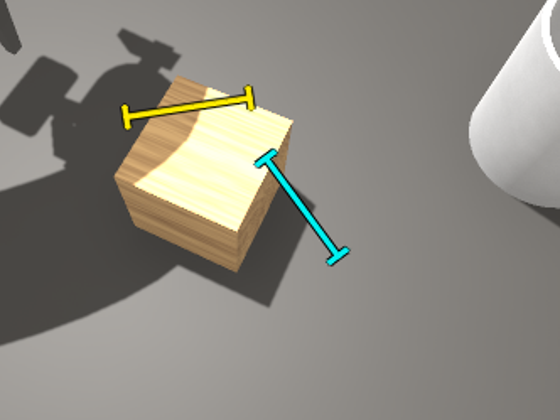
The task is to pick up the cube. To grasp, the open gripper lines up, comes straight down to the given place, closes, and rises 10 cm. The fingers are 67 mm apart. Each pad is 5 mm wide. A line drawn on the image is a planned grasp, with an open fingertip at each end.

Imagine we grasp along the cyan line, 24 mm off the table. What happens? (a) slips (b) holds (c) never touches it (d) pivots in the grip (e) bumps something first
e
